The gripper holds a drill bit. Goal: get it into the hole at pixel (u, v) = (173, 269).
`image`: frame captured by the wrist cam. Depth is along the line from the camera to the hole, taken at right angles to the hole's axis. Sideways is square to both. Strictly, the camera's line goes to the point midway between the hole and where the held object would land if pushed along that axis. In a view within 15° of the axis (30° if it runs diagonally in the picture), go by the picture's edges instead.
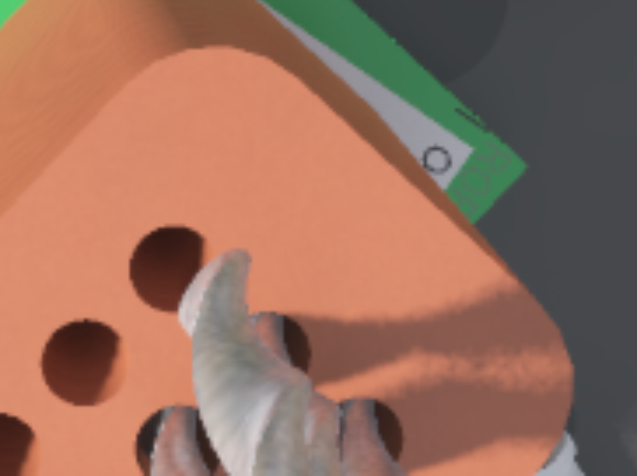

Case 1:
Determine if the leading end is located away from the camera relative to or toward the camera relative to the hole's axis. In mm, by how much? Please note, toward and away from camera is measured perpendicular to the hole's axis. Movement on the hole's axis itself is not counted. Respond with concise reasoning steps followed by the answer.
Leading end at (214, 288), hole at (173, 269)
Gap along the axis ≈ 19.9 mm
Pushed straight in, it lands at (172, 183)
Its miss has a component of 80.5 px toward the camera
Scale that way ≈ 11.55 px/mm
Offset = 80.5 / 11.55 = 7.0 mm
Final answer: Toward, 7.0 mm
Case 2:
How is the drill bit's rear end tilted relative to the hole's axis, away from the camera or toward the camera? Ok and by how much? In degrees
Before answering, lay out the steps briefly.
If it were straight, the drill bit would be seen about 26° from end-on
It's seen about 27° from end-on
Its rear end leans 27 - 26 = 1° away from the camera, so its leading end points toward the camera
Final answer: Away, 1°
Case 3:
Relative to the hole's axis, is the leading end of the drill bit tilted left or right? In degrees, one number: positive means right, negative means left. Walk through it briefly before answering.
Leading end at (214, 288)
20 mm back along its center line: (272, 442)
If it were straight, that would be at (276, 440)
The difference has a component of 4.3 px left
At about 16.78 px/mm, that's 4.3 / 16.78 = 0.3 mm
Its rear end leans asin(0.3 / 20) = 1° that way, so its leading end points right
Final answer: 1
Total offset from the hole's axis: 7.4 mm
